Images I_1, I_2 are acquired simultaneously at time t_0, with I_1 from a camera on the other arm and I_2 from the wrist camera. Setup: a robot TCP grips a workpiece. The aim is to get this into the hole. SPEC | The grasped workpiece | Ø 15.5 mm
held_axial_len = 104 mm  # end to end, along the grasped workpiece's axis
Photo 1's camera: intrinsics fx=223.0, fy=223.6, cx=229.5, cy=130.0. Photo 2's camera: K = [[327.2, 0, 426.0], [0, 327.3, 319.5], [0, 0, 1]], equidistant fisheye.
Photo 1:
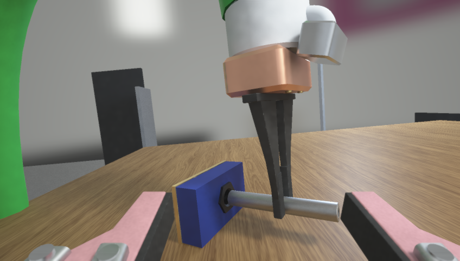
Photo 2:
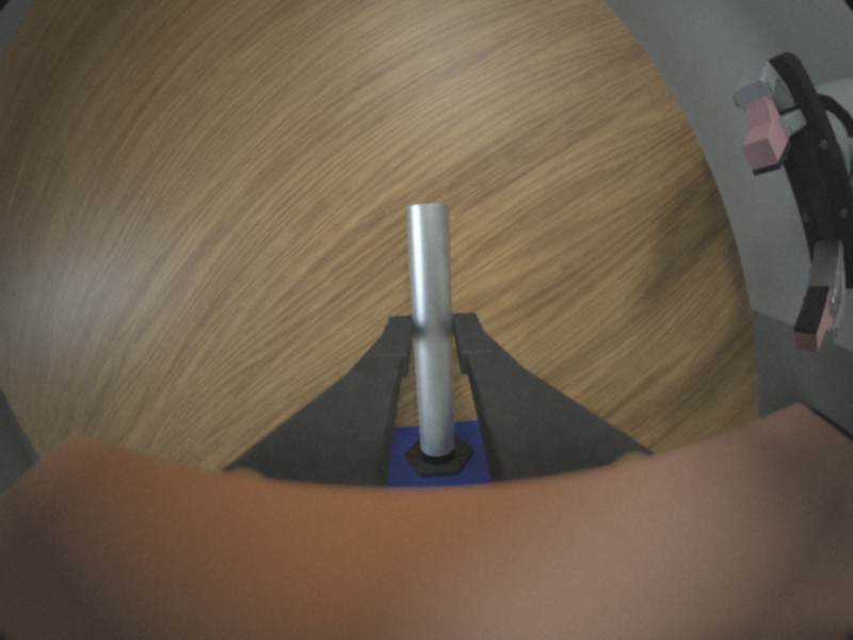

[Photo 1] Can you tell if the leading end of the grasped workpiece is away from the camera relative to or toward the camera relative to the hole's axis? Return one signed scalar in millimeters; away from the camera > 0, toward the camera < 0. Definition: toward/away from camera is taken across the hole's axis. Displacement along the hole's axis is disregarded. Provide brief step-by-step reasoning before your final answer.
Photo 1: leading end at (231, 197), hole at (228, 197)
Photo 2: leading end at (437, 445), hole at (438, 452)
Let g be the gap along the axis, d the offset away from photo 1's camera, and s the offset downward in photo 1
s ≈ 0.1 mm
In photo 1 it looks 3.4 mm out along the axis: 0.88 g + 0.48 d = 3.4
In photo 2 it looks -0.1 mm across the axis (right is positive): -0.88 d + 0.48 s = -0.1
Solving: g = 3.8 mm, d = 0.2 mm
Answer: +0.2

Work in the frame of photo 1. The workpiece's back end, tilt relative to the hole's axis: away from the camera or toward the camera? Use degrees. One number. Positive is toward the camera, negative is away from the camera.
+4
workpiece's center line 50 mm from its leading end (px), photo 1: (275, 203)
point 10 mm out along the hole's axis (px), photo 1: (236, 198)
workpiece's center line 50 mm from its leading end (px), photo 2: (433, 346)
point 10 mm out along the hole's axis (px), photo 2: (436, 435)
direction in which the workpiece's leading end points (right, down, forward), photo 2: [0.05, 0.95, 0.30]
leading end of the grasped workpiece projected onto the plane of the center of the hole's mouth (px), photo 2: (438, 451)
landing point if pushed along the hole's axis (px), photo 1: (228, 197)
